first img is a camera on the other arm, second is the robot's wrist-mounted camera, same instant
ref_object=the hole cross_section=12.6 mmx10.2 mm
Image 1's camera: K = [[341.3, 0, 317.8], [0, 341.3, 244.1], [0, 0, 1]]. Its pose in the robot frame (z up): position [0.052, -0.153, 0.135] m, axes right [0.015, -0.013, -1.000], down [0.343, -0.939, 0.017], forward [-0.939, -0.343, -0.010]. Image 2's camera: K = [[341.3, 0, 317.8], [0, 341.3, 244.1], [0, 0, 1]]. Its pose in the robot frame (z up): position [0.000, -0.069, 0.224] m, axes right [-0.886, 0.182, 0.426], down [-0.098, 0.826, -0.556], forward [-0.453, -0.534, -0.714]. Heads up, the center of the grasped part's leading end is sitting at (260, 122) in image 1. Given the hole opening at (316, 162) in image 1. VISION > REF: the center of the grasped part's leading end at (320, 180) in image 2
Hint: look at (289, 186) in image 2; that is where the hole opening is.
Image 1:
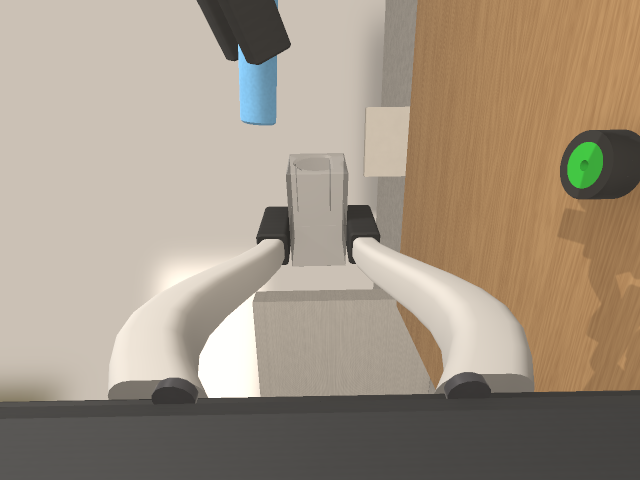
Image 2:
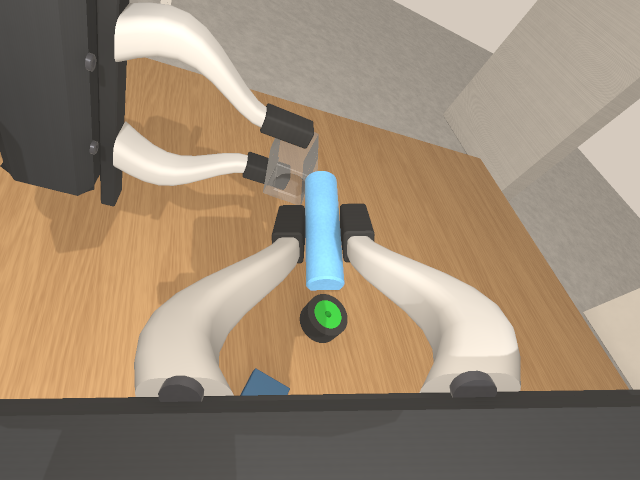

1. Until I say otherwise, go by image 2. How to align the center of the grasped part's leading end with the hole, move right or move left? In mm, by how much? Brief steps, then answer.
Tip at (320, 180), hole at (289, 186)
Gap along the axis ≈ 9.9 mm
Pushed straight in, it lands at (321, 163)
Its miss has a component of 30.0 px right
Scale that way ≈ 2.58 px/mm
Offset = 30.0 / 2.58 = 11.6 mm
Answer: Left, 11.6 mm

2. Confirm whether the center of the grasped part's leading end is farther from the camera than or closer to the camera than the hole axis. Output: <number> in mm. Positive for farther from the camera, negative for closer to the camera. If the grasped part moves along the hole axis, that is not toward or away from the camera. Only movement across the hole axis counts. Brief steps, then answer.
Image 2: tip at (320, 180), hole at (289, 186)
Image 1: tip at (260, 122), hole at (316, 162)
Let g be the gap along the axis, d the offset away from image 2's camera, and s the offset to the right in image 2
s ≈ 11.6 mm
In image 2 it looks -3.4 mm out along the axis: 0.67 g + 0.74 d - 0.05 s = -3.4
In image 1 it looks -16.1 mm across the axis (right is positive): 0.93 d - 0.36 s = -16.1
Solving: g = 10.0 mm, d = -12.8 mm
Answer: -12.8

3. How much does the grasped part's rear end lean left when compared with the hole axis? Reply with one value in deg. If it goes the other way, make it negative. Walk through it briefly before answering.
Tip at (320, 180)
30 mm back along its center line: (323, 253)
If it were straight, that would be at (319, 246)
The difference has a component of 5.2 px right
At about 3.26 px/mm, that's 5.2 / 3.26 = 1.6 mm
Its rear end leans asin(1.6 / 30) = 3° that way, so its tip points left
Answer: -3

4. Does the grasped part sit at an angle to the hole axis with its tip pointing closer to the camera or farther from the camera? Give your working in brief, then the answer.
Tip at (320, 180)
30 mm back along its center line: (323, 253)
If it were straight, that would be at (319, 246)
The difference has a component of 7.1 px farther from the camera
At about 2.01 px/mm, that's 7.1 / 2.01 = 3.5 mm
Its rear end leans asin(3.5 / 30) = 7° that way, so its tip points closer to the camera
Answer: Closer

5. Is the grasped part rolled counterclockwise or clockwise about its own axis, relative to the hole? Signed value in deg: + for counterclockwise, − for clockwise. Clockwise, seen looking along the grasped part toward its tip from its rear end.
24
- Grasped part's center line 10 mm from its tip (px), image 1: (260, 84)
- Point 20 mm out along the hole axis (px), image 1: (315, 86)
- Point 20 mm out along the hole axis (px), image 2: (285, 223)
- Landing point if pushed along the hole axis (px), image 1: (263, 156)

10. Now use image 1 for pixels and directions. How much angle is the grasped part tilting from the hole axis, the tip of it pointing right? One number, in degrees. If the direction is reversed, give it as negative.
-6

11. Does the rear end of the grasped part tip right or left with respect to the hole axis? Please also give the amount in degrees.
Right, 6 degrees
